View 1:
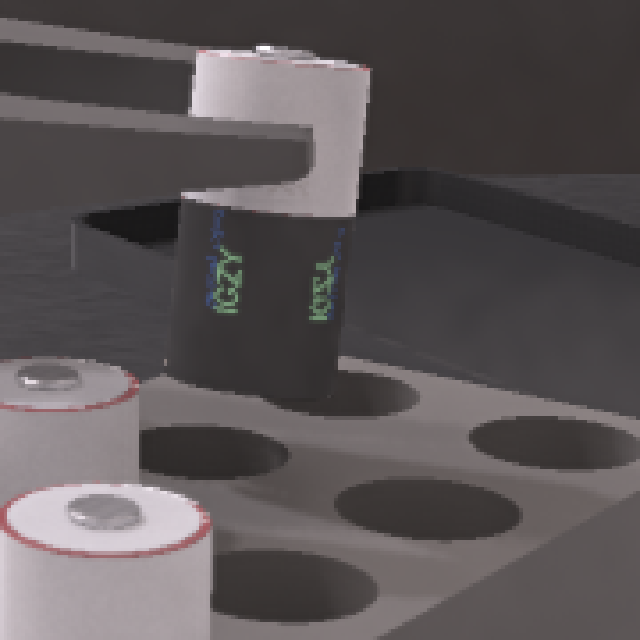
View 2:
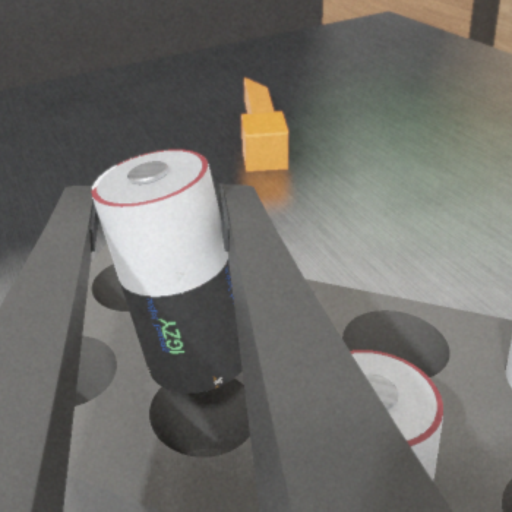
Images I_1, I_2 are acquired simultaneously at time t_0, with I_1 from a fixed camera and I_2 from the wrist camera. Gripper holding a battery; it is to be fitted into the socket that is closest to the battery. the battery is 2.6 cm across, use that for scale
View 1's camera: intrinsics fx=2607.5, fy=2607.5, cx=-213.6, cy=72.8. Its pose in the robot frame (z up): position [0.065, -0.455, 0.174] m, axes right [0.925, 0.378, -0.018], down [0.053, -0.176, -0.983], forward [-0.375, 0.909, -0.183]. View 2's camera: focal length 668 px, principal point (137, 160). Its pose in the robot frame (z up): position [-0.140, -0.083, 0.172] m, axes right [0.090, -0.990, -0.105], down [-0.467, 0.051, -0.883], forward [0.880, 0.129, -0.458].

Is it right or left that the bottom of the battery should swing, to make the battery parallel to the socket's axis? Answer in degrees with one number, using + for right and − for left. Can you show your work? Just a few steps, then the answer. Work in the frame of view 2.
Bottom at (199, 355)
50 mm back along its center line: (148, 175)
If it were straight, that would be at (184, 177)
The difference has a component of 35.8 px left
At about 4.69 px/mm, that's 35.8 / 4.69 = 7.6 mm
Its tail end leans asin(7.6 / 50) = 9° that way, so its bottom points right
Answer: -9
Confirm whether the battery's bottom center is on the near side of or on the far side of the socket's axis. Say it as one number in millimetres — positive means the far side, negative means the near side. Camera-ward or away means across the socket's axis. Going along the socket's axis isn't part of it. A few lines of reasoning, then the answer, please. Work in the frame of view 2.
View 2: bottom at (199, 355), socket at (202, 410)
View 1: bottom at (248, 383), socket at (202, 451)
Let g be the gap along the axis, d the offset away from view 2's camera, and s the offset to the right in view 2
s ≈ 0.3 mm
In view 2 it looks 12.8 mm out along the axis: 0.67 g + 0.74 d = 12.8
In view 1 it looks 10.5 mm out along the axis: 0.95 g - 0.05 d - 0.32 s = 10.5
Solving: g = 11.5 mm, d = 6.9 mm
Answer: 6.9
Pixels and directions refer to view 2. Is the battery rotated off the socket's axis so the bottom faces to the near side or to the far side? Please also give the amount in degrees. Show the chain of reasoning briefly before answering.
If it were straight, the battery would be seen about 46° from end-on
It's seen about 51° from end-on
Its tail end leans 51 - 46 = 5° to the far side, so its bottom points to the near side
Answer: 5 deg to the near side
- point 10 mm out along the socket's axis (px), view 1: (203, 389)
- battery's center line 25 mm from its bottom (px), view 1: (265, 221)
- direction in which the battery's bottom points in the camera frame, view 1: [-0.10, 0.99, 0.06]
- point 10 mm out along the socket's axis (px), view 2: (200, 380)
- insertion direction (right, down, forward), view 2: [0.11, 0.88, 0.46]
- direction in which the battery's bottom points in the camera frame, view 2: [0.25, 0.89, 0.38]
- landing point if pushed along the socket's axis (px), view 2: (202, 389)
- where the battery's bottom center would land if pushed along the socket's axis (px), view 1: (246, 455)
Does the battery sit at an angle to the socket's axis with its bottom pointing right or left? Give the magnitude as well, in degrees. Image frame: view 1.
5 deg left
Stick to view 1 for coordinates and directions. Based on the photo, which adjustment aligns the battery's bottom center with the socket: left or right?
left
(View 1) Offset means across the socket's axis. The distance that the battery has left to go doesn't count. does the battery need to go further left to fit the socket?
yes
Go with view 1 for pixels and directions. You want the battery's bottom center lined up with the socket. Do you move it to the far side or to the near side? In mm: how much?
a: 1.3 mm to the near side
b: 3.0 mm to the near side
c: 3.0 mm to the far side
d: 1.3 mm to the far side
d
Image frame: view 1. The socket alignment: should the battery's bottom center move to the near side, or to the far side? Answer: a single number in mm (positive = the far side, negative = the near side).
1.3
